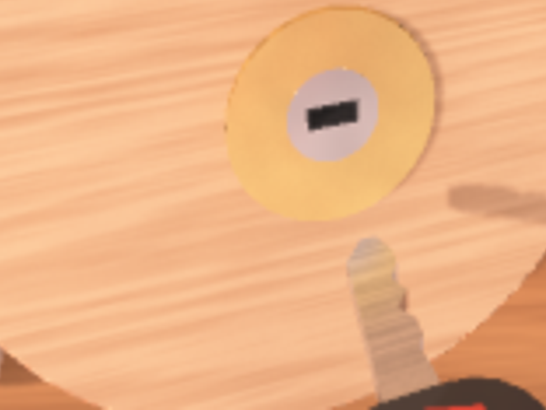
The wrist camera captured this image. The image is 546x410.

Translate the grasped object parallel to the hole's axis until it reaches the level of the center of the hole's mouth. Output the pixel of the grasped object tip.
(354, 193)

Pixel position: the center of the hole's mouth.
(333, 115)

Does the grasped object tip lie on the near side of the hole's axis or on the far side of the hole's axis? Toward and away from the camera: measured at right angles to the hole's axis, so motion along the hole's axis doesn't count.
far side

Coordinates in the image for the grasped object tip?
(368, 246)

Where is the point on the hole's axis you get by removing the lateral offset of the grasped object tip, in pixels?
(345, 162)

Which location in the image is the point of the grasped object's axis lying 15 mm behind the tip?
(395, 342)

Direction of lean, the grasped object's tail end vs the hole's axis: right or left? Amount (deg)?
1° right

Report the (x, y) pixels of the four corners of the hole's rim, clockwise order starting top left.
(306, 108), (358, 98), (359, 121), (307, 131)

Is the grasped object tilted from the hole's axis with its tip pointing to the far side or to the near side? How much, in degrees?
6° to the near side

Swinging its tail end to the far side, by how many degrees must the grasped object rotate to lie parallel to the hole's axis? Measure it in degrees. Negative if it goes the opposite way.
-6
